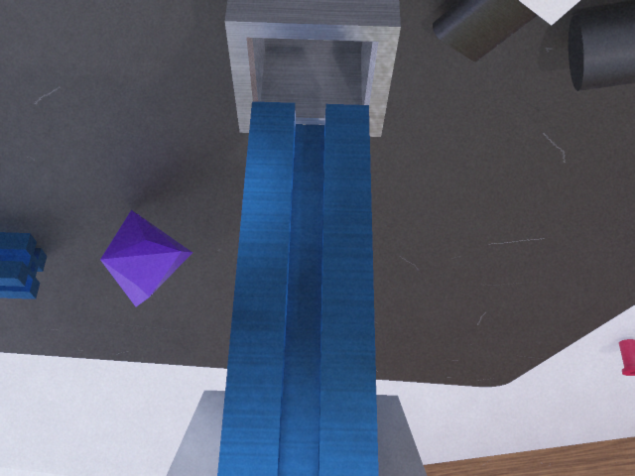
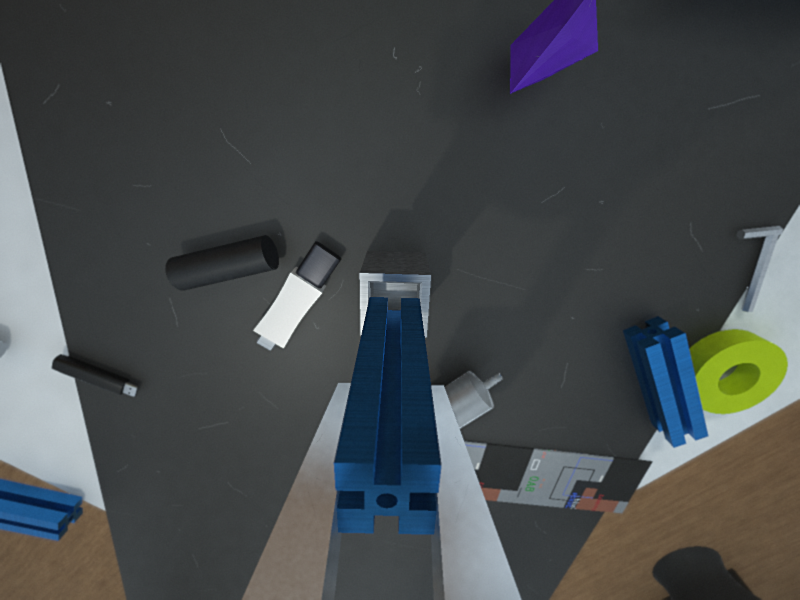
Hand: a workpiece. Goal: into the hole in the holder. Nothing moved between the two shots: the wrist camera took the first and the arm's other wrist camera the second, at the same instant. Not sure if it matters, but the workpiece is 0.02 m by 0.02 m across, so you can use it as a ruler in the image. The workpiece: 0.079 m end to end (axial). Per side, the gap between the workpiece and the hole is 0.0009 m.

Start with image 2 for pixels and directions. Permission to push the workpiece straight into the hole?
Yes. It's lined up and straight, so slide it straight in.
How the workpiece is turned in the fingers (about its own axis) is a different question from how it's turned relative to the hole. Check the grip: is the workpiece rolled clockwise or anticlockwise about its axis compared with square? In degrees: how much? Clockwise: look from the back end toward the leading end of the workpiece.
0°
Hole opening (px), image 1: (311, 85)
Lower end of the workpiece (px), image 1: (309, 139)
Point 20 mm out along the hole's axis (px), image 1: (308, 169)
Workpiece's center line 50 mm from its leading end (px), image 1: (300, 413)
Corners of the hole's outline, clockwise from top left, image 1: (252, 41), (372, 45), (362, 123), (259, 119)
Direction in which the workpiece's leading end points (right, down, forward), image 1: [0.02, -0.87, 0.49]
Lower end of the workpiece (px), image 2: (394, 320)
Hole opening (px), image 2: (394, 306)
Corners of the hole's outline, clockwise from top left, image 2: (370, 283), (420, 284), (417, 328), (370, 327)
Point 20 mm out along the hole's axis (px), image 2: (393, 327)
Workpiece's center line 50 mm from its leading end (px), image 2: (390, 402)
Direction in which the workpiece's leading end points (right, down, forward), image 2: [0.00, -0.40, 0.92]
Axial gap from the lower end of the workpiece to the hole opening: 13.3 mm
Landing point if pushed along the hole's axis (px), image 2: (394, 306)
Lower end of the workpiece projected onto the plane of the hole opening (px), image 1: (311, 85)
